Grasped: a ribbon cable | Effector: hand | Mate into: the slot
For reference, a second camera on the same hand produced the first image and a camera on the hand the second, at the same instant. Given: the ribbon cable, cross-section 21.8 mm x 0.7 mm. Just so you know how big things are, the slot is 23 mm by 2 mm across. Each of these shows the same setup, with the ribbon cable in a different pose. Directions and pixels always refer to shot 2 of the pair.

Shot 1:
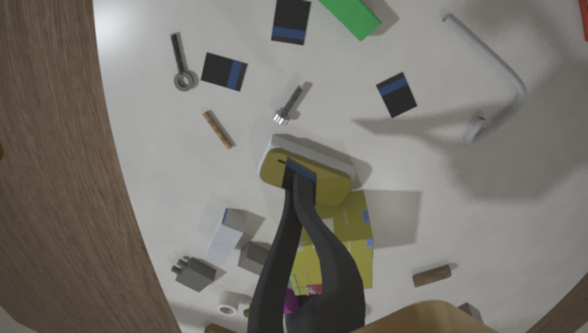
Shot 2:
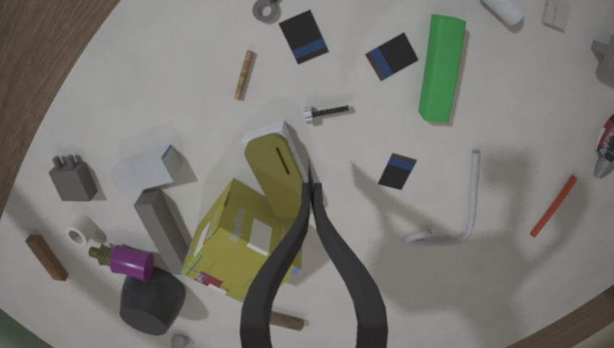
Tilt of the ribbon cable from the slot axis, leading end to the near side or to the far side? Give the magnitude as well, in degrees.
far side, 3°
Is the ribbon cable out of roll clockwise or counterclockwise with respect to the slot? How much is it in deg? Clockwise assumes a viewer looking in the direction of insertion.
clockwise, 9°

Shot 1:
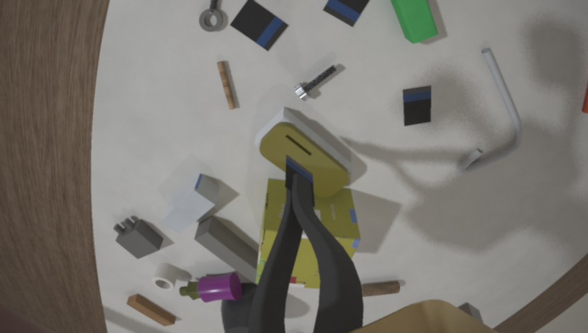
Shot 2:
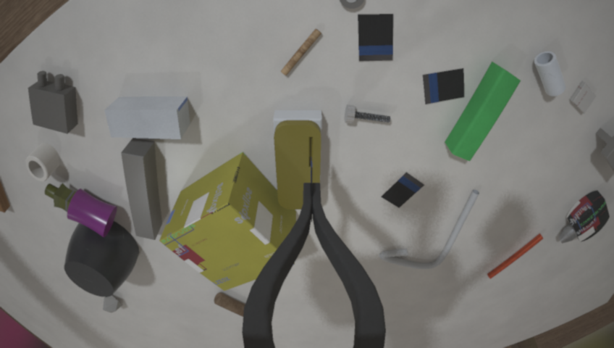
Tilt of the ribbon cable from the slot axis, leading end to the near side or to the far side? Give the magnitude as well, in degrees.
0°
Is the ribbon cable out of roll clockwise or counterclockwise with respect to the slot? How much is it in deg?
0°

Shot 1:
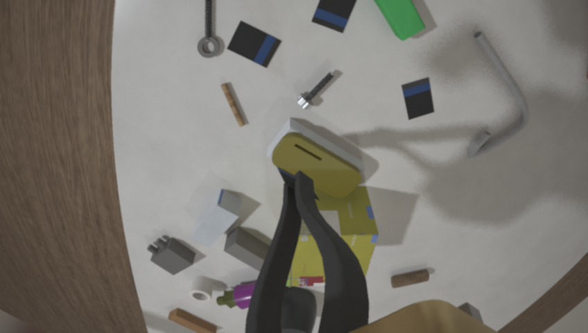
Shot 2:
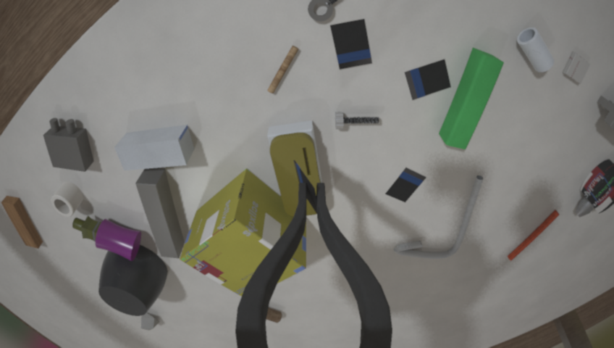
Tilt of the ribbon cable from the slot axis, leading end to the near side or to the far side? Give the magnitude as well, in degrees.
far side, 5°
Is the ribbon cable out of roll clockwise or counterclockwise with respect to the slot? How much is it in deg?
counterclockwise, 1°

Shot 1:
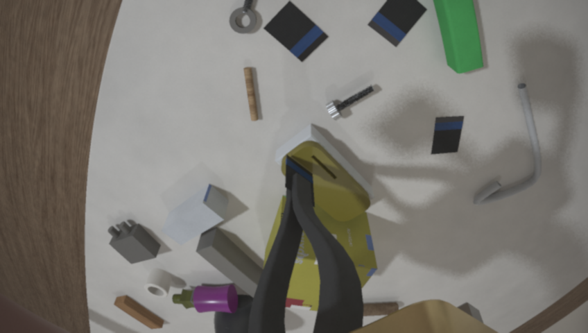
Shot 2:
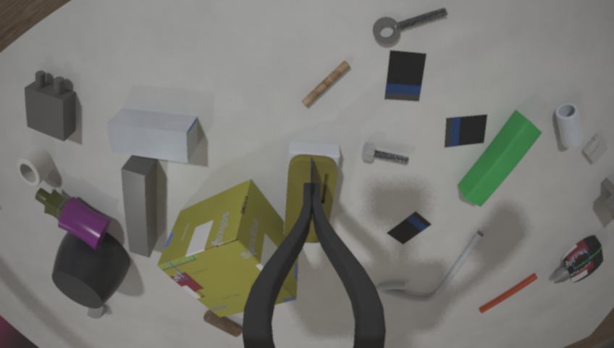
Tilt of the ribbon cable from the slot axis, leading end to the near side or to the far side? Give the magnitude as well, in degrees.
near side, 1°
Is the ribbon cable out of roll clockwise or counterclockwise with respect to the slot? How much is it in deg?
counterclockwise, 5°

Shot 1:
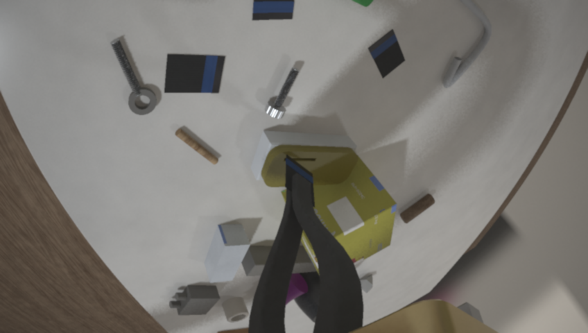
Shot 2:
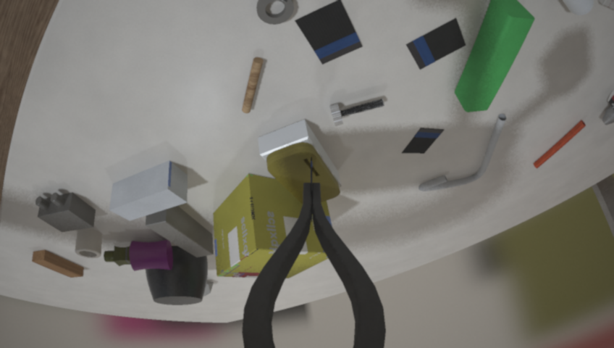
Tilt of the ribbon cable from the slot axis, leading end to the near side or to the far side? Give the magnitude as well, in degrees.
far side, 24°
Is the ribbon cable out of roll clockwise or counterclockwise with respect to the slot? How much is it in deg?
clockwise, 23°

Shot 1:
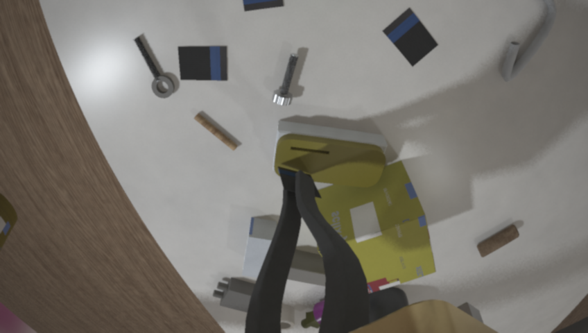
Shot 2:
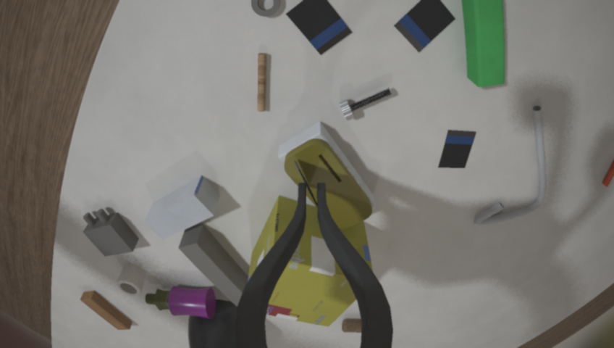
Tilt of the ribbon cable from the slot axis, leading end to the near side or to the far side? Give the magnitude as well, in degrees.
far side, 1°
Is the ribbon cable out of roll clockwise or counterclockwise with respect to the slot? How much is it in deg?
clockwise, 12°
